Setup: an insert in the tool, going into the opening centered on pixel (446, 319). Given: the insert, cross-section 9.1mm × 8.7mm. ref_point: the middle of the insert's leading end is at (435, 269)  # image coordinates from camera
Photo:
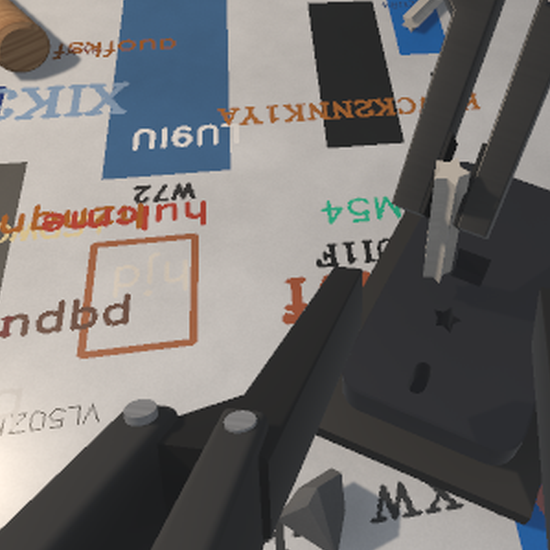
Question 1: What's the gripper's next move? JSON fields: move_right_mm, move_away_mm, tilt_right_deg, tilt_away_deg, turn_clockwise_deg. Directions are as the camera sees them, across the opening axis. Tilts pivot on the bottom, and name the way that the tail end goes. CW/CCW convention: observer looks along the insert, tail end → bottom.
{"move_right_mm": 6.2, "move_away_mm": -10.6, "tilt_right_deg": 0, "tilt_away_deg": 5, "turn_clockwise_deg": -1}
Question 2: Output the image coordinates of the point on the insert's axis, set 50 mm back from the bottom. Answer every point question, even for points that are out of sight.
(450, 174)
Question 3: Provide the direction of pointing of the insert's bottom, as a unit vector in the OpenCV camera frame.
[-0.07, 0.48, 0.87]
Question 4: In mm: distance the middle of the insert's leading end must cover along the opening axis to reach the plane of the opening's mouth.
11 mm
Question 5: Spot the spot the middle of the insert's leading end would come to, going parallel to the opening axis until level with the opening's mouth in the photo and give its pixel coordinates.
(432, 288)
